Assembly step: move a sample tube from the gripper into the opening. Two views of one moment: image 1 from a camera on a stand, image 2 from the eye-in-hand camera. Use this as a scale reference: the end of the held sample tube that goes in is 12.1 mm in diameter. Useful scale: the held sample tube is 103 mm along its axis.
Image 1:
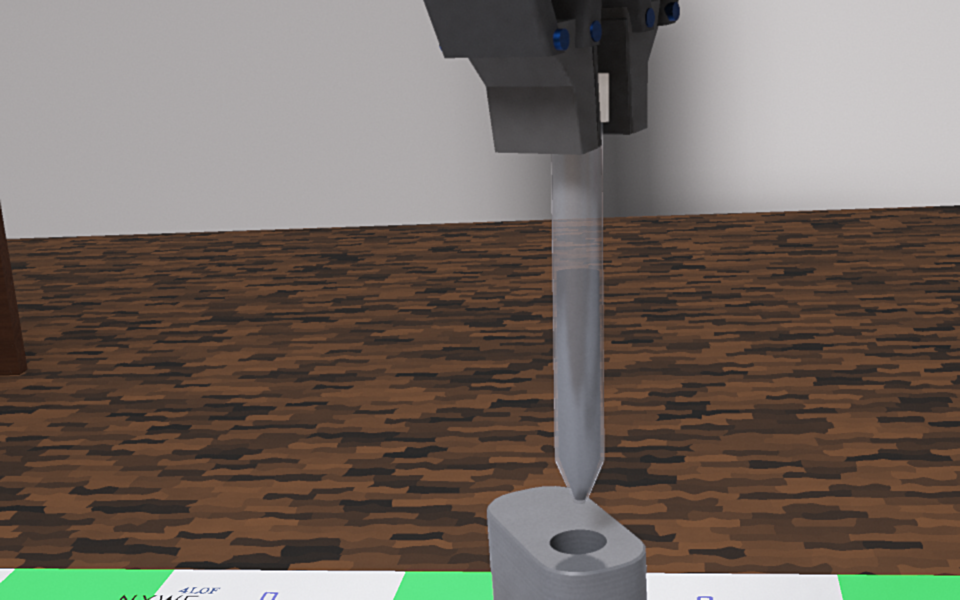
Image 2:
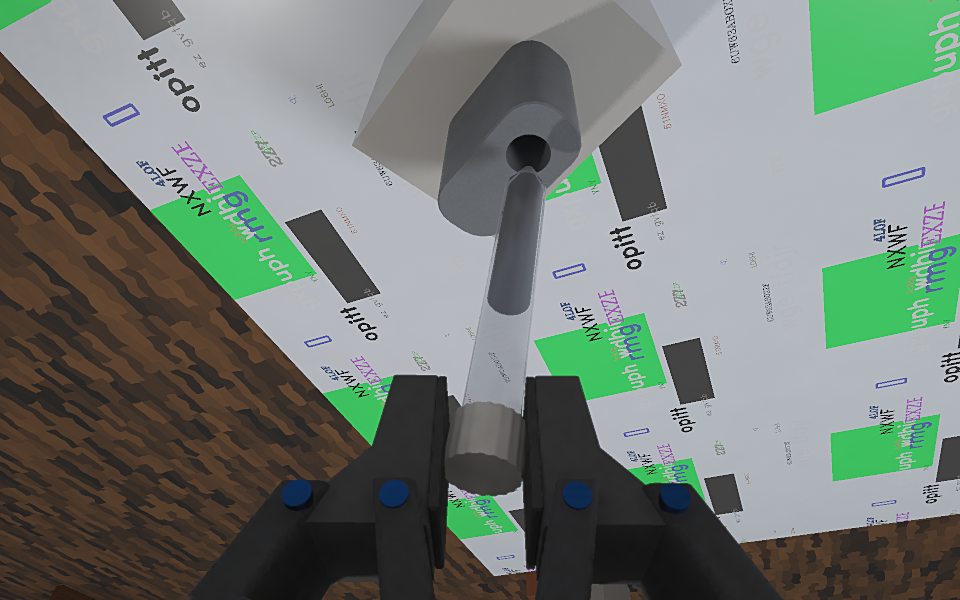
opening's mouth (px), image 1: (578, 541)
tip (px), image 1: (580, 502)
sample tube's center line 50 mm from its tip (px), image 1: (578, 301)
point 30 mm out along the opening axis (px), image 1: (572, 427)
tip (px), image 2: (528, 170)
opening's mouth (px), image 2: (528, 154)
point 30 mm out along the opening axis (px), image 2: (530, 209)
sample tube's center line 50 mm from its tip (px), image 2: (511, 279)
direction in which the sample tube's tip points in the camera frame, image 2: [0.14, -0.69, 0.71]
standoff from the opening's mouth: 11 mm
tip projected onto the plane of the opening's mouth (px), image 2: (528, 151)
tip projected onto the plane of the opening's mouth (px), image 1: (582, 542)
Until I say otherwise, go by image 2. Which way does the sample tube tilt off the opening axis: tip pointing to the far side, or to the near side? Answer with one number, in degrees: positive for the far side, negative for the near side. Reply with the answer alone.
0
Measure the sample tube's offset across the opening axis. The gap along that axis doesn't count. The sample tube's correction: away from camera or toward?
Away from the camera.
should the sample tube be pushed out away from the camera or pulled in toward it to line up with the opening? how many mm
pushed out away from the camera, 1 mm
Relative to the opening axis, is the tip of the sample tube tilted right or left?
right
